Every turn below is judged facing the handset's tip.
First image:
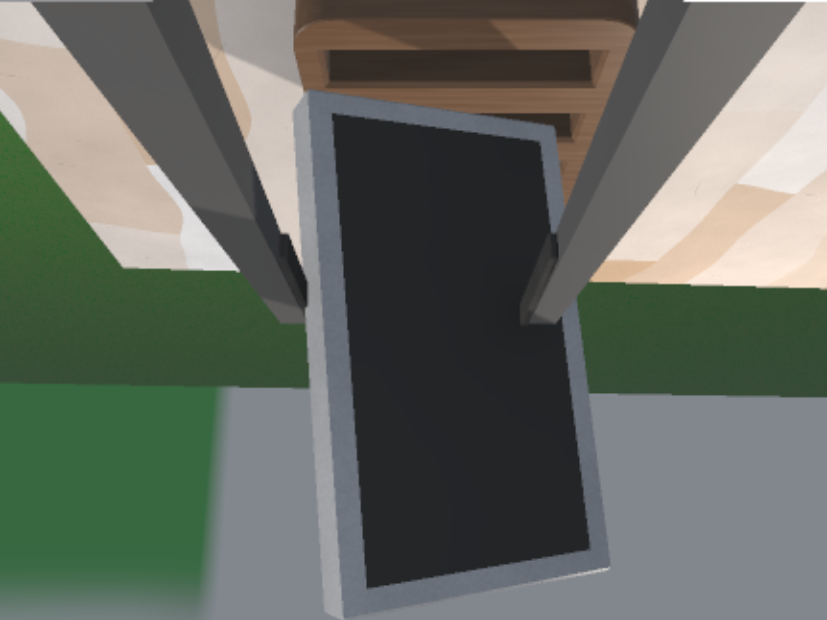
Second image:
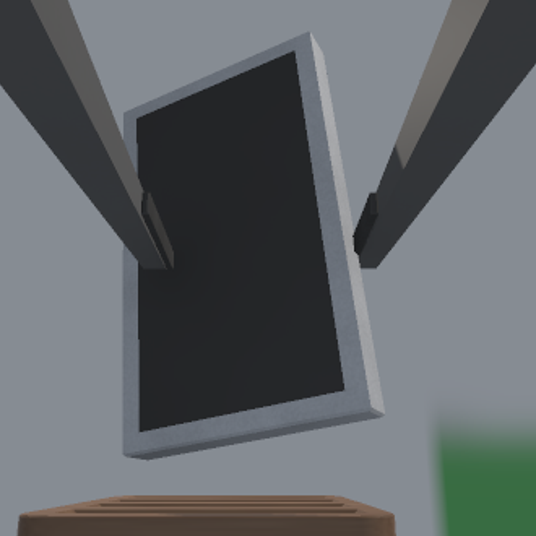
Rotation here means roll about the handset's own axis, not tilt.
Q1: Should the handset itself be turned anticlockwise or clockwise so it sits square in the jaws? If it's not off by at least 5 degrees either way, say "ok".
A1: Clockwise
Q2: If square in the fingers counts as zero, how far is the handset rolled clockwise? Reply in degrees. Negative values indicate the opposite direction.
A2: -27
